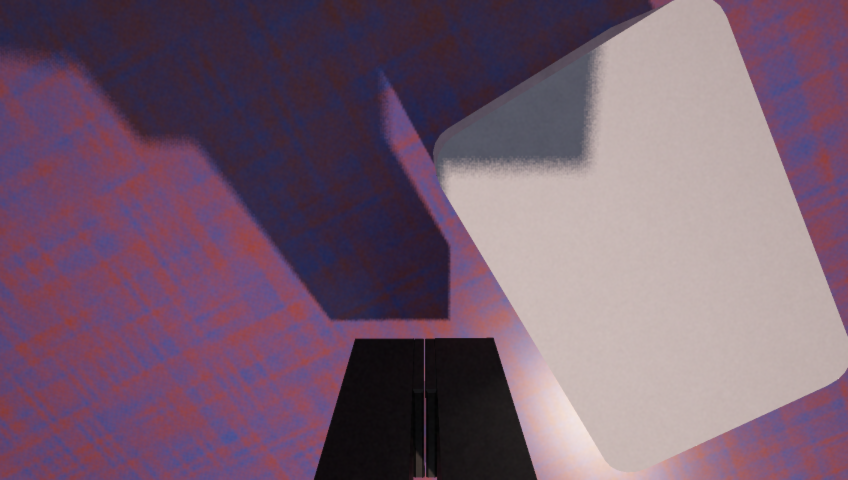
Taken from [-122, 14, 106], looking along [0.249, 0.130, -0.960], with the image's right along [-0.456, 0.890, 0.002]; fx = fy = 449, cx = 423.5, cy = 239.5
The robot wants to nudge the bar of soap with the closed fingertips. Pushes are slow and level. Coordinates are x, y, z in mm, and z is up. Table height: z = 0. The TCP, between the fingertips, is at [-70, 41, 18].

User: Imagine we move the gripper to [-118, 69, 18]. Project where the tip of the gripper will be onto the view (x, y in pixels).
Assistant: [651, 252]

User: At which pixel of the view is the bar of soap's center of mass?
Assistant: [628, 250]

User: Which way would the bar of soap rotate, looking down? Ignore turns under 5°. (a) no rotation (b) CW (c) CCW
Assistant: a

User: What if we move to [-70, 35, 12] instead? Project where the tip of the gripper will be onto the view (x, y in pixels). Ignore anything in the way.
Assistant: [403, 352]
